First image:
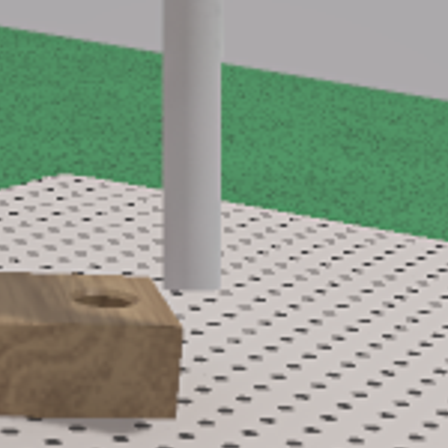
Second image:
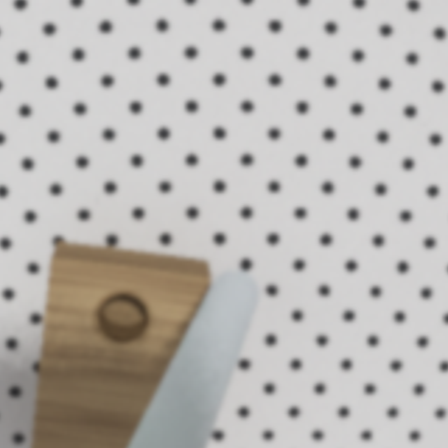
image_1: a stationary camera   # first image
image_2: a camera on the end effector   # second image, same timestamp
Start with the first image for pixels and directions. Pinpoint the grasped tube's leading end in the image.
(191, 288)

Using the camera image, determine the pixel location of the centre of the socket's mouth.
(103, 297)

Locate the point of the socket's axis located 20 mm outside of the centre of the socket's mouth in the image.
(110, 201)

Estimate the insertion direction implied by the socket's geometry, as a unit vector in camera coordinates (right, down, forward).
[-0.09, 0.94, 0.33]

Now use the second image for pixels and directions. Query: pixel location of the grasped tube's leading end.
(235, 293)

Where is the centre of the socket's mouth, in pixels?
(123, 320)

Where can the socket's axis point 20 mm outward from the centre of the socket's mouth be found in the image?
(119, 345)

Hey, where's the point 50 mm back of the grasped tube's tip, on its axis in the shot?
(203, 367)

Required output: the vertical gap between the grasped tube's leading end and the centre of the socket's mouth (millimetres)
9.1 mm

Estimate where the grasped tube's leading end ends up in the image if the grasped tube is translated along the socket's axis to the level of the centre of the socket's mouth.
(232, 283)

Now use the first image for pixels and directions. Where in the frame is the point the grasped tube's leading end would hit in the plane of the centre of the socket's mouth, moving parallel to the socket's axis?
(187, 334)

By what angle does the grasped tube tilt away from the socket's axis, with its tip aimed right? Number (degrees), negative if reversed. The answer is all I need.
4

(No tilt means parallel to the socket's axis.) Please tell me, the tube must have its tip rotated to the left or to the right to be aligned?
To the left.

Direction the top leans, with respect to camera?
Away from the camera.

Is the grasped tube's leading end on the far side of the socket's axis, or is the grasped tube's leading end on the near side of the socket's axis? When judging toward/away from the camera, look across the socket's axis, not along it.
near side

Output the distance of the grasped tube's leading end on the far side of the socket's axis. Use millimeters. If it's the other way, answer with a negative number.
-21.4

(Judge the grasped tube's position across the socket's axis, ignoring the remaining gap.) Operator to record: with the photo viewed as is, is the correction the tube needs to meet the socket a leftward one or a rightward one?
Leftward

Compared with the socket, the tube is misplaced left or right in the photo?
Right
